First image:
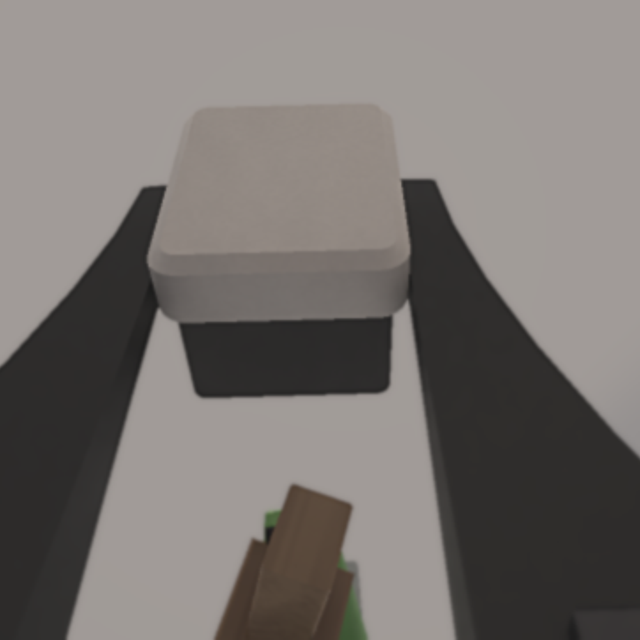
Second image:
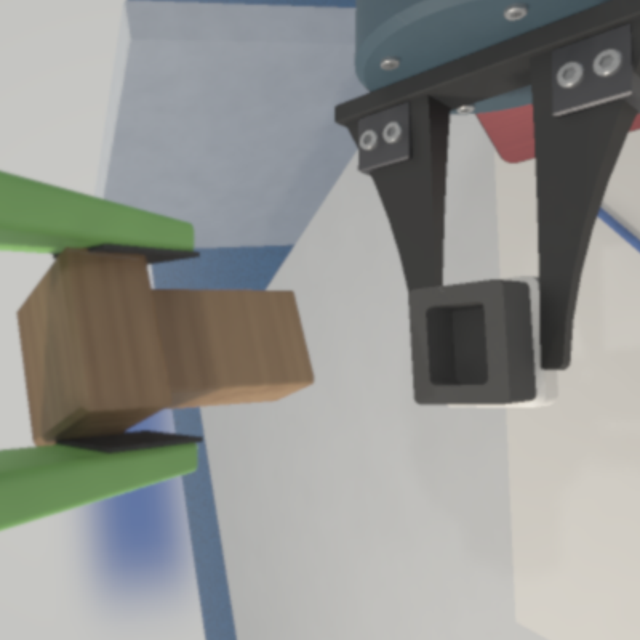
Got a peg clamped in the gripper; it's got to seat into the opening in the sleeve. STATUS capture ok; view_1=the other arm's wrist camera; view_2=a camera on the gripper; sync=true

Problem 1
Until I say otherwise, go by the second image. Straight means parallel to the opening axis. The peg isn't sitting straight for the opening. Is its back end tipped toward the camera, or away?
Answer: Away

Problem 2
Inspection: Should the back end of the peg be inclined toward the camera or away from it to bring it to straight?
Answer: The back end should be inclined 11.5° toward the camera.

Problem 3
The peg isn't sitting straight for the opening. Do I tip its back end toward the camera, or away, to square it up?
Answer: Toward

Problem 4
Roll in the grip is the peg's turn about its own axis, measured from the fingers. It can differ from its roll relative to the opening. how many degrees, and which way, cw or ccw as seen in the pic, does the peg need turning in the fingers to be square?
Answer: 18.4° cw

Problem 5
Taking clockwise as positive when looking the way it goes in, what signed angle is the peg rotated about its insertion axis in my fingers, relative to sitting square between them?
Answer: -18.4°

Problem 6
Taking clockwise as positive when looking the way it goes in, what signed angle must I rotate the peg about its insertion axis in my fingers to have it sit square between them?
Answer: 18.4°

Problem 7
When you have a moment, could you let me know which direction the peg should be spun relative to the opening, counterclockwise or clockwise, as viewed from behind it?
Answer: Clockwise

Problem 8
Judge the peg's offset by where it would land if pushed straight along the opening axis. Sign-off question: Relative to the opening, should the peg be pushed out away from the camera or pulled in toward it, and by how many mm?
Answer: In toward the camera, 0.9 mm

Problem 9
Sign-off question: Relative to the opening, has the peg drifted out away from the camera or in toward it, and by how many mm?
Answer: Out away from the camera, 0.9 mm
